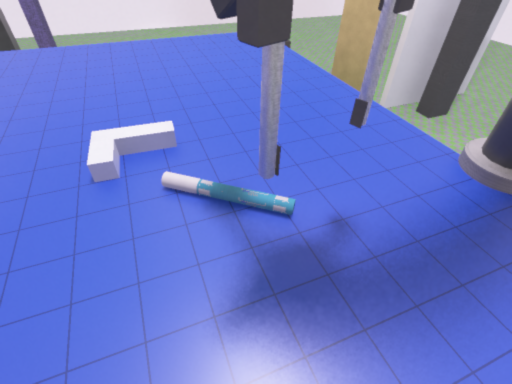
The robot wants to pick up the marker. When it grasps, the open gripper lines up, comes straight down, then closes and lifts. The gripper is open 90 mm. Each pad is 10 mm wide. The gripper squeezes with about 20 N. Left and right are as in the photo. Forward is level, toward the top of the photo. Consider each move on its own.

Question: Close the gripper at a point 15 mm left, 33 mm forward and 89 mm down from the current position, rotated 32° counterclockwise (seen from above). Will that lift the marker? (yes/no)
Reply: yes

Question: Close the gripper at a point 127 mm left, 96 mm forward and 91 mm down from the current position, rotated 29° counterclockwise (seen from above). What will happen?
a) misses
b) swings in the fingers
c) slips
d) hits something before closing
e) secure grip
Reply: e

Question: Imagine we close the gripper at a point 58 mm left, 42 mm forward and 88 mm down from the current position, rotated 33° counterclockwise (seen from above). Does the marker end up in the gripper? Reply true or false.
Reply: true

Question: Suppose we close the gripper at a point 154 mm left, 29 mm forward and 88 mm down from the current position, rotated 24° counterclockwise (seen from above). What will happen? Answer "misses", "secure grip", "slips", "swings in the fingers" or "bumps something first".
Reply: bumps something first

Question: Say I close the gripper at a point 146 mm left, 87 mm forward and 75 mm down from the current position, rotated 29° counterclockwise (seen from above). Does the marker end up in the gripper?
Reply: No

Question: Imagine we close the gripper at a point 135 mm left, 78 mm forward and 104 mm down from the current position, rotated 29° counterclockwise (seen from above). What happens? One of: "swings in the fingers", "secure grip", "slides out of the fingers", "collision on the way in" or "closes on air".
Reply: collision on the way in

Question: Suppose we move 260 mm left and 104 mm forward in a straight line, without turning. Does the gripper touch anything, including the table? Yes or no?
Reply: No

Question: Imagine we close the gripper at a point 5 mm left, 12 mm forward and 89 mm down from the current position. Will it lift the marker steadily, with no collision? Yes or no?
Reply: No

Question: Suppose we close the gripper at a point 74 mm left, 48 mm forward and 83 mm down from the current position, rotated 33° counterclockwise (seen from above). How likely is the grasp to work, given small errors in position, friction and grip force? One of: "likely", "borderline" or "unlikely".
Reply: borderline

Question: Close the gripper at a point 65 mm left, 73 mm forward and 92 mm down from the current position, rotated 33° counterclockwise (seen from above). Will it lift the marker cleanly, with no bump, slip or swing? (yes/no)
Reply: yes

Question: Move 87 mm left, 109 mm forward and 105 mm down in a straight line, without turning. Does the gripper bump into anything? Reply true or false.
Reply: true

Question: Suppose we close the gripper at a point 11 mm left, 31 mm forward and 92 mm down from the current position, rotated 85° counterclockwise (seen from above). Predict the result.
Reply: It slips out as the fingers close.

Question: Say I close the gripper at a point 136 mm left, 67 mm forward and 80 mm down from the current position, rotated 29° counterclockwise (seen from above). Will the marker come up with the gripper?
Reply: No.
